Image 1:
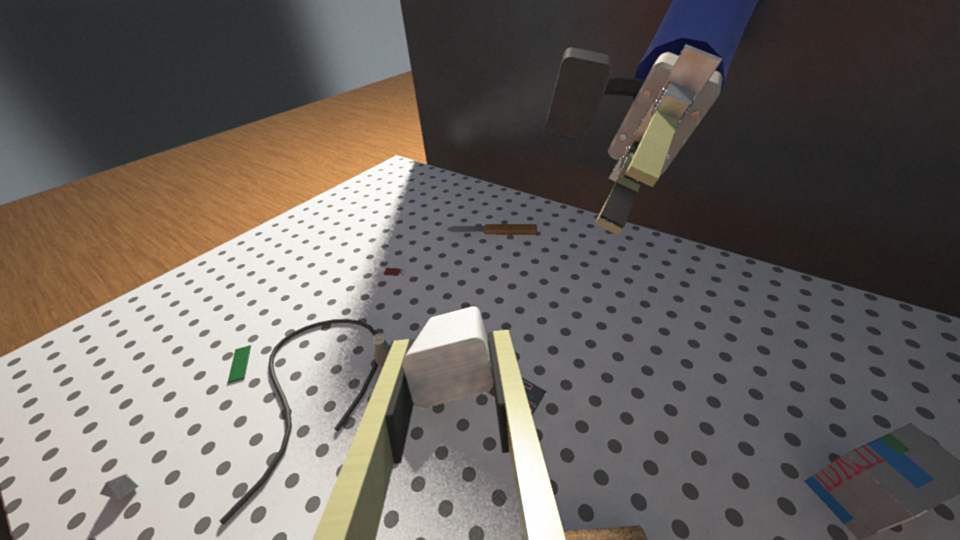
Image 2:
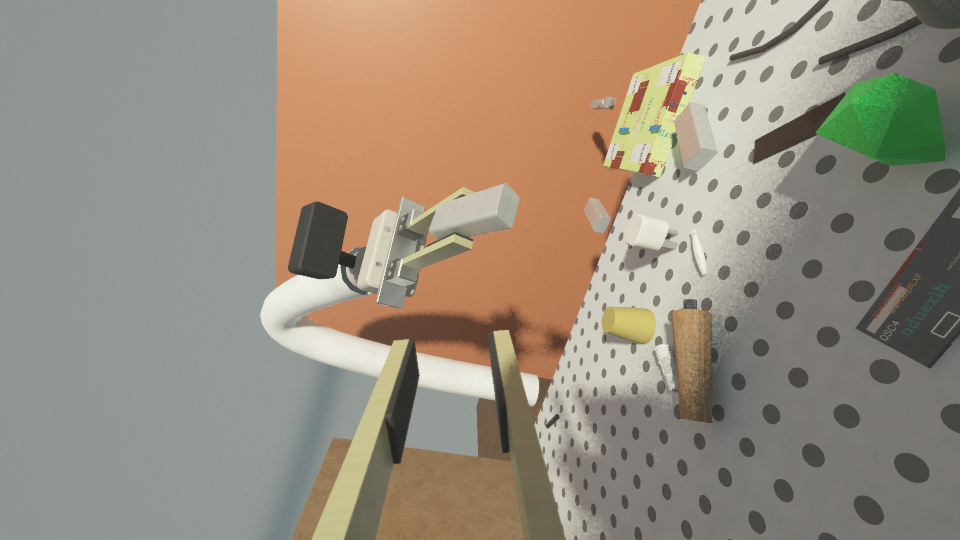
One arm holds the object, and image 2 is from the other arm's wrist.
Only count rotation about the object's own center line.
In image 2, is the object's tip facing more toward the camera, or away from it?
Toward
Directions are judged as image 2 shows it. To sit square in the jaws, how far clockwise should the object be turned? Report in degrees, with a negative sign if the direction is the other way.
-9
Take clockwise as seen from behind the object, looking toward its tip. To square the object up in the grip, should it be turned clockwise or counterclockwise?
Clockwise
